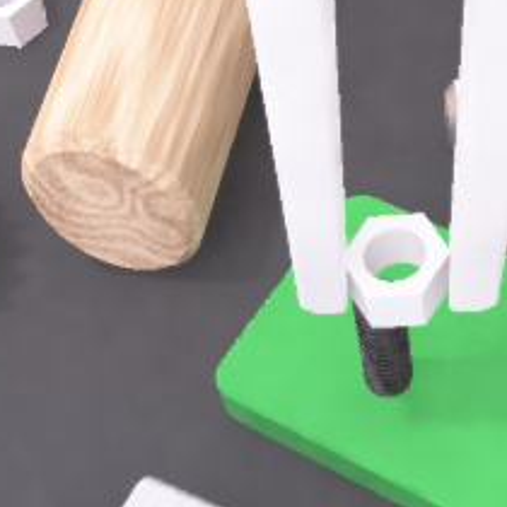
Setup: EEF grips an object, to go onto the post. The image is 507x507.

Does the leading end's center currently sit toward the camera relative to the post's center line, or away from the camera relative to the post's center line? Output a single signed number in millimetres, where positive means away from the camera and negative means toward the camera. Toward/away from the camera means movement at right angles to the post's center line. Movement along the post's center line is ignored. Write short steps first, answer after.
Leading end at (400, 288), post at (378, 299)
Gap along the axis ≈ 4.8 mm
Pushed straight on, it lands at (402, 310)
Its miss has a component of 14.5 px toward the camera
Scale that way ≈ 5.78 px/mm
Offset = 14.5 / 5.78 = 2.5 mm
So: -2.5
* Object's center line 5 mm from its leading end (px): (396, 264)
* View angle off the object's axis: 39°
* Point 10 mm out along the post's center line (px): (372, 250)
